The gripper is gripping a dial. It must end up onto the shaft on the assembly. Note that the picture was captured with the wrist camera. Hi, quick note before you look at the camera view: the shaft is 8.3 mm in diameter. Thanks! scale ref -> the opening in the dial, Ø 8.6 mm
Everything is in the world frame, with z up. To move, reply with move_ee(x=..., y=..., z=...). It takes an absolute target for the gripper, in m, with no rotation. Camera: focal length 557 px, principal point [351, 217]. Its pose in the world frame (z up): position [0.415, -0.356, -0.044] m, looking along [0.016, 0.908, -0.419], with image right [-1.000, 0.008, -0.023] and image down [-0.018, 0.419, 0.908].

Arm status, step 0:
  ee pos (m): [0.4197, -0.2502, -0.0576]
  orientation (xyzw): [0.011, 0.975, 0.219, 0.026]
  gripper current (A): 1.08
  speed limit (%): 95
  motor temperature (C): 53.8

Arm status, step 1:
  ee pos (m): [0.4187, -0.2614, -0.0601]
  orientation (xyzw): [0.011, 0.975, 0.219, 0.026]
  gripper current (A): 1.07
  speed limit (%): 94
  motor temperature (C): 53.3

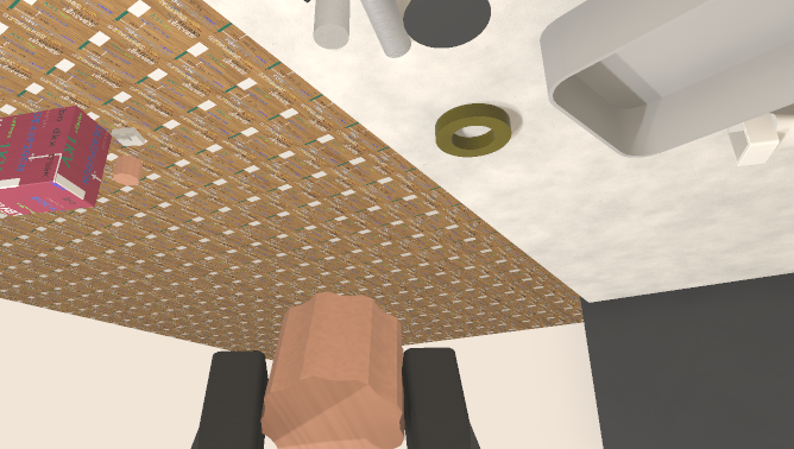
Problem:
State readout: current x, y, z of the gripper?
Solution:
[0.4187, -0.2614, -0.0601]
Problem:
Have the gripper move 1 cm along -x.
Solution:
move_ee(x=0.4087, y=-0.2614, z=-0.0601)
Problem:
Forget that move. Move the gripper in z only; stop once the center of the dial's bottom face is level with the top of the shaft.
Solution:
move_ee(x=0.4187, y=-0.2614, z=-0.1297)
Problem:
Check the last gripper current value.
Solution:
1.07 A
